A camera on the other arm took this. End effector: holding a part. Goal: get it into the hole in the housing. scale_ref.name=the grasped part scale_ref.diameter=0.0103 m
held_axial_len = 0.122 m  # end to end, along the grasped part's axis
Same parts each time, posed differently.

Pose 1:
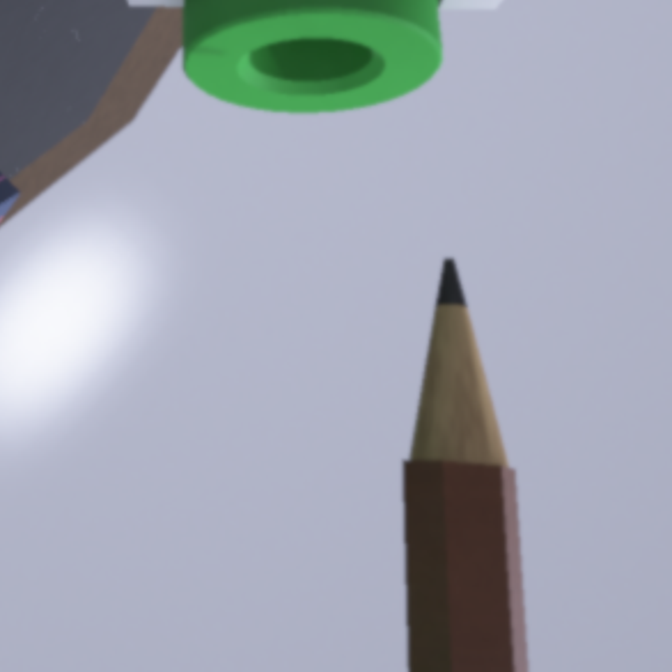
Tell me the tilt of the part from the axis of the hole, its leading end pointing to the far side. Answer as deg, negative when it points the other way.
-2
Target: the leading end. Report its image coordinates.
(449, 259)
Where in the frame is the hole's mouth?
(310, 68)
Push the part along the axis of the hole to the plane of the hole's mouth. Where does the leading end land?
(431, 83)

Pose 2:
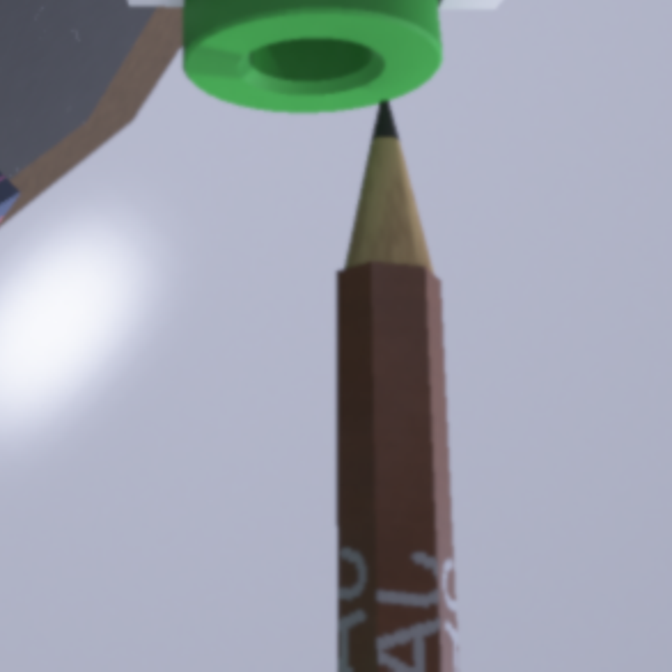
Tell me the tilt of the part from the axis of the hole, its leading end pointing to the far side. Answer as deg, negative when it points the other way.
2
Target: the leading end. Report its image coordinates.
(384, 101)
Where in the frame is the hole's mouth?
(310, 68)
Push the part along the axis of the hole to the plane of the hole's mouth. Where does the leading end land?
(383, 88)

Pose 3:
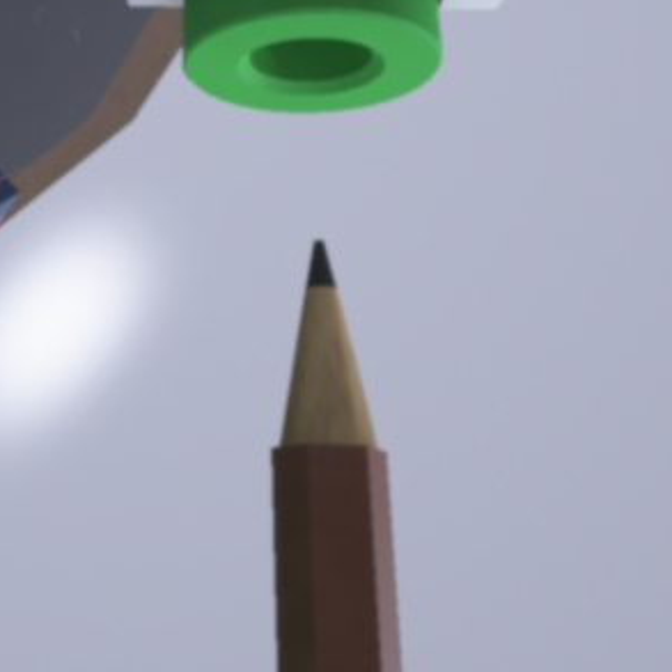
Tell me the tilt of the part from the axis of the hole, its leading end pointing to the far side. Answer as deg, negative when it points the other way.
0
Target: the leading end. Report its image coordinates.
(318, 241)
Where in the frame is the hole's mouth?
(310, 68)
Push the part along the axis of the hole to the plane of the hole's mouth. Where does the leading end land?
(310, 68)

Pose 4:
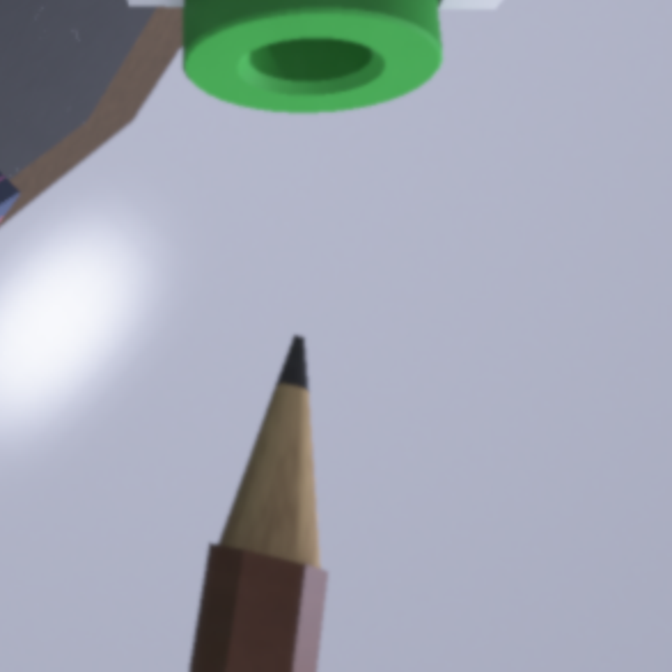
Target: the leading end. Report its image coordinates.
(299, 336)
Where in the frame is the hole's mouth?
(310, 68)
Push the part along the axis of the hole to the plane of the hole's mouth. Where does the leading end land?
(288, 67)

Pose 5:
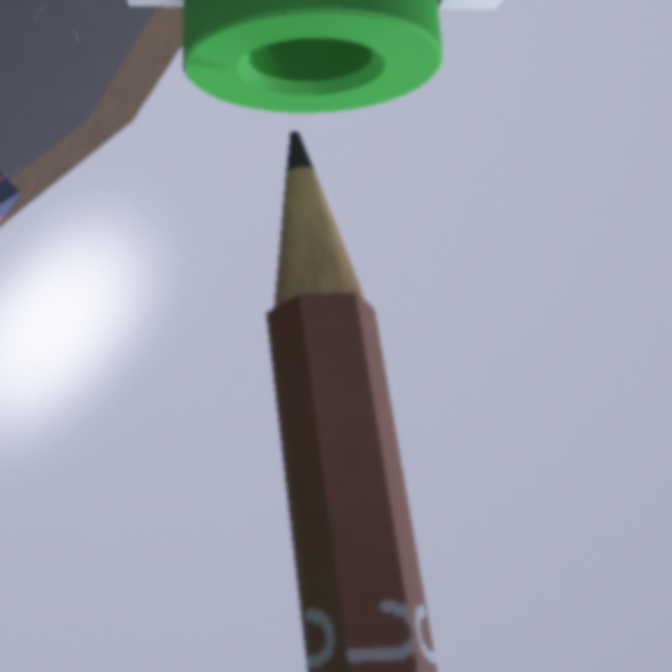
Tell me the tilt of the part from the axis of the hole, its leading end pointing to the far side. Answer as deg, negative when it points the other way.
7
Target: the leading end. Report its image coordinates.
(294, 133)
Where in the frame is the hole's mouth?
(310, 68)
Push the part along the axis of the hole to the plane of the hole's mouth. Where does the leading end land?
(292, 77)

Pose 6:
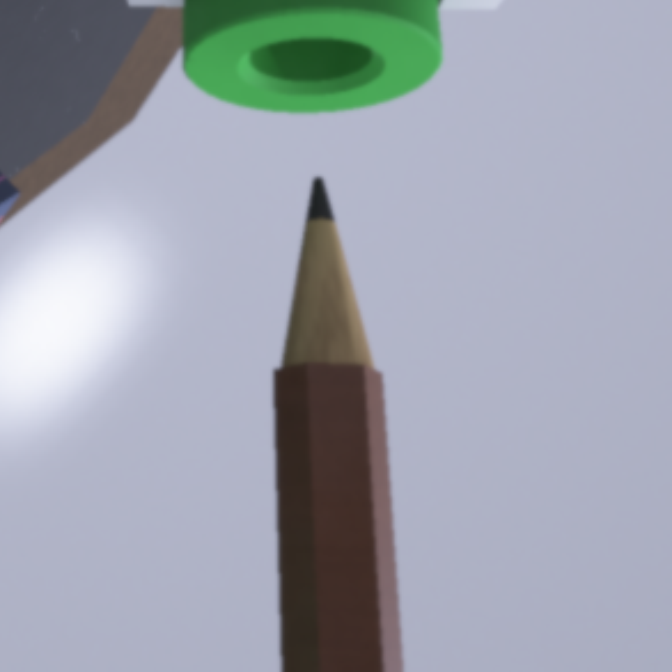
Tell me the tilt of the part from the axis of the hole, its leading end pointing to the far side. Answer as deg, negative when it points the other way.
0
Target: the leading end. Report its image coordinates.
(318, 178)
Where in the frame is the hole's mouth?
(310, 68)
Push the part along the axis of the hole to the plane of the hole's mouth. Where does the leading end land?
(313, 77)

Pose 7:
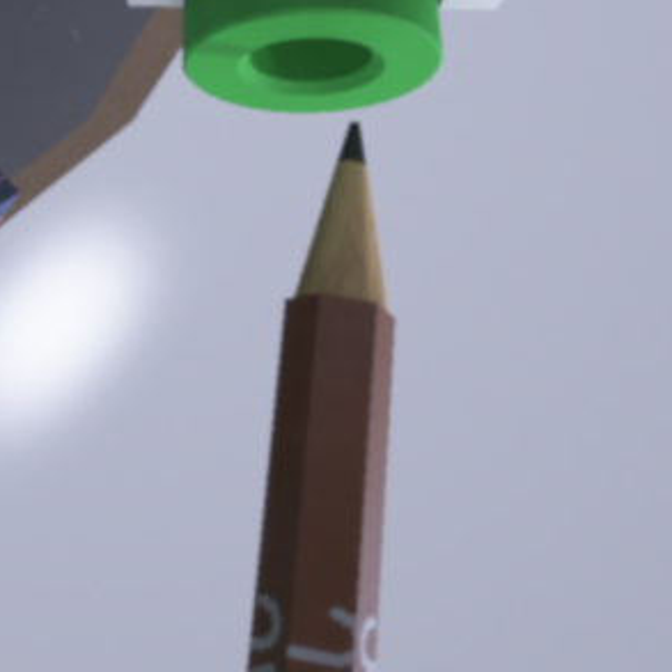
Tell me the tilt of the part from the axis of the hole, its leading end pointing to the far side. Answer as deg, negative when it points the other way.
2
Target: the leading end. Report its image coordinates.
(354, 123)
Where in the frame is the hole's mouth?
(310, 68)
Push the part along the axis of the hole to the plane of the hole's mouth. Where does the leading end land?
(351, 68)

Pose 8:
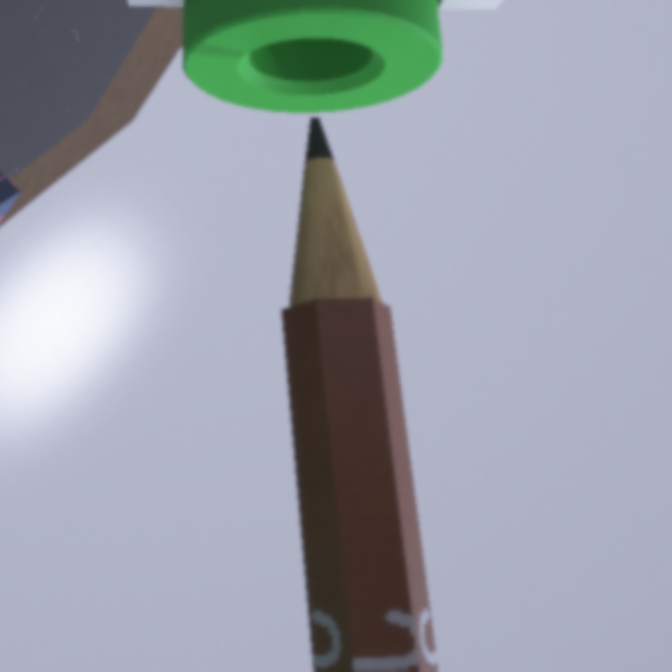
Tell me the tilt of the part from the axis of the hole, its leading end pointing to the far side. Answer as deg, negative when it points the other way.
-1
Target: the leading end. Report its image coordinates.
(314, 118)
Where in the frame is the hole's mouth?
(310, 68)
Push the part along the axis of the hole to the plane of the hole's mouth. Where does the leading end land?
(312, 65)
